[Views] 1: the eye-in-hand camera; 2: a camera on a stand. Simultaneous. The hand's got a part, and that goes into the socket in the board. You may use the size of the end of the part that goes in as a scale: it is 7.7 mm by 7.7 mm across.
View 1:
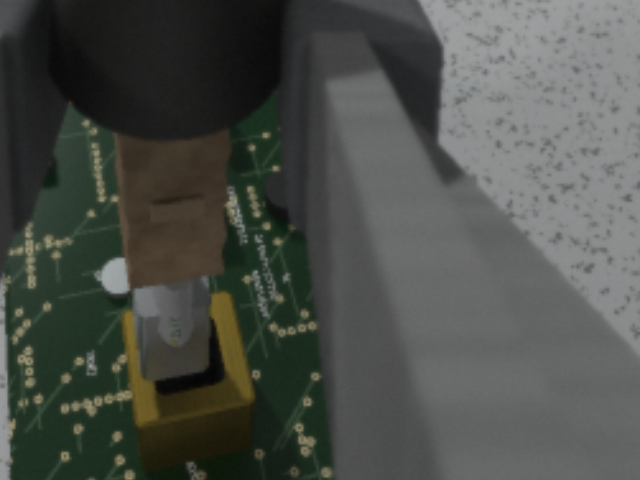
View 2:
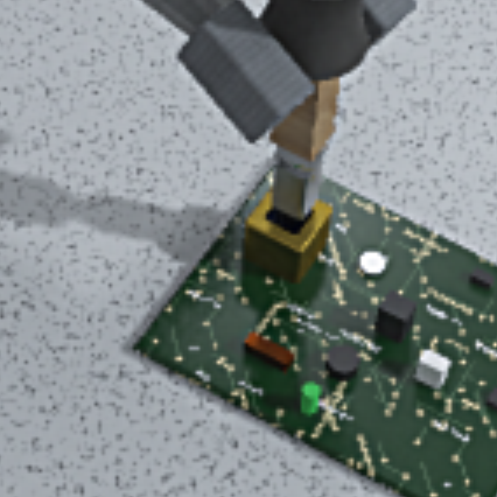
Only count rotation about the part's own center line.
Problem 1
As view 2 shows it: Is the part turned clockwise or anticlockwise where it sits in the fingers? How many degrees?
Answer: 11.4° anticlockwise
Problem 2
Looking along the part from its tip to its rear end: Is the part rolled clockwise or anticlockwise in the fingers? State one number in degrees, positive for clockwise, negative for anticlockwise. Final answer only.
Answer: 11.4
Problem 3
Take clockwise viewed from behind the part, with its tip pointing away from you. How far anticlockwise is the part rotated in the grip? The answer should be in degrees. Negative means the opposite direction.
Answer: 11.4
